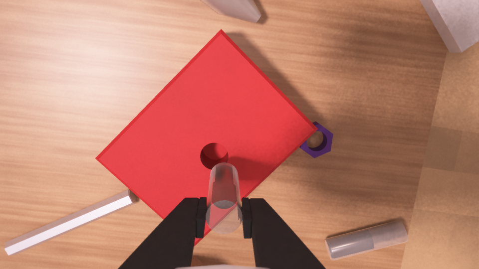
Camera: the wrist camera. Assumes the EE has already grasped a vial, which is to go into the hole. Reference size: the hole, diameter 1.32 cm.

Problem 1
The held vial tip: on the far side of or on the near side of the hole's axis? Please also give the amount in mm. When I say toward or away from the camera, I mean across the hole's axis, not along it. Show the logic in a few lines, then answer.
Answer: Tip at (224, 175), hole at (214, 156)
Gap along the axis ≈ 11.9 mm
Pushed straight in, it lands at (224, 167)
Its miss has a component of 10.6 px to the far side
Scale that way ≈ 2.07 px/mm
Offset = 10.6 / 2.07 = 5.1 mm
Answer: far side, 5.1 mm
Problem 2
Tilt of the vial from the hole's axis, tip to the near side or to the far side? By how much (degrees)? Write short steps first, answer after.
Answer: Tip at (224, 175)
30 mm back along its center line: (224, 202)
If it were straight, that would be at (223, 199)
The difference has a component of 3.1 px to the far side
At about 2.61 px/mm, that's 3.1 / 2.61 = 1.2 mm
Its back end leans asin(1.2 / 30) = 2° that way, so its tip points to the near side
Answer: near side, 2 degrees
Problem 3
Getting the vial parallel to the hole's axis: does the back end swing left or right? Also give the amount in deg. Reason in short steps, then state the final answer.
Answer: Tip at (224, 175)
30 mm back along its center line: (224, 202)
If it were straight, that would be at (223, 199)
The difference has a component of 0.6 px right
At about 2.75 px/mm, that's 0.6 / 2.75 = 0.2 mm
Its back end leans asin(0.2 / 30) = 0° that way
Answer: 0 degrees
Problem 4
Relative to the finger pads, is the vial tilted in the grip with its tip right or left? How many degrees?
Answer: 0 degrees
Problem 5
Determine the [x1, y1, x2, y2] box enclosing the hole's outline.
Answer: [200, 142, 228, 169]
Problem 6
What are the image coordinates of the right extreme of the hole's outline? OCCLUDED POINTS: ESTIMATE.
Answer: (228, 157)
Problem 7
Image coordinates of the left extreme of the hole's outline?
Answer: (200, 155)
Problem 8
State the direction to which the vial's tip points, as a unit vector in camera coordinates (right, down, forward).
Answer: [-0.04, -0.23, 0.97]
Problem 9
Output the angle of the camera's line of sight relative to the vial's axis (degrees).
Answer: 19 degrees
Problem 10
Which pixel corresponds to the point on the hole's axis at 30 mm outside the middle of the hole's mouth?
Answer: (212, 175)
